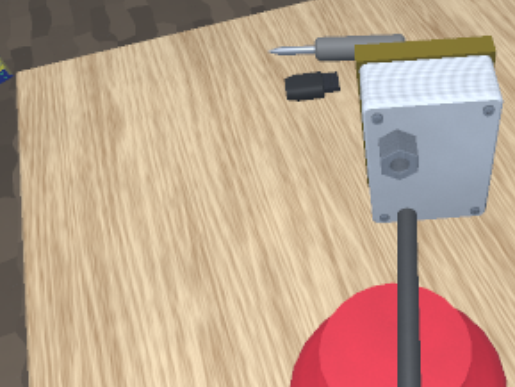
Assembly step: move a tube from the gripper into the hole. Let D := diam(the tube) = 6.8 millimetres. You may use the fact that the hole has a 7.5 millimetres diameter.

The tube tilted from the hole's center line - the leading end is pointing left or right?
right
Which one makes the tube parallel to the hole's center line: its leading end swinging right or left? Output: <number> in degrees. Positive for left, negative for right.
4.5
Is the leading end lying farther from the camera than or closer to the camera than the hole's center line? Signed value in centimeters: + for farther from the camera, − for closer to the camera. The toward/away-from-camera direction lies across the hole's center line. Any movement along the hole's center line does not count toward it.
-0.79
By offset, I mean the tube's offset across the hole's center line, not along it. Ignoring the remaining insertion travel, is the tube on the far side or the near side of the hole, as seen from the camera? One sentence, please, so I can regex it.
It is on the near side.
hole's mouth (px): (399, 165)
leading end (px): (406, 214)
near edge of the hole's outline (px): (398, 159)
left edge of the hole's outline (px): (390, 167)
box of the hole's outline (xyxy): [390, 159, 409, 172]
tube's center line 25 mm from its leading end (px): (407, 275)
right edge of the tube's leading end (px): (416, 213)
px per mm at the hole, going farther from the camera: 1.8
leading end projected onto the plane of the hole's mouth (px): (399, 151)
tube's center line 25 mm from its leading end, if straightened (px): (413, 274)
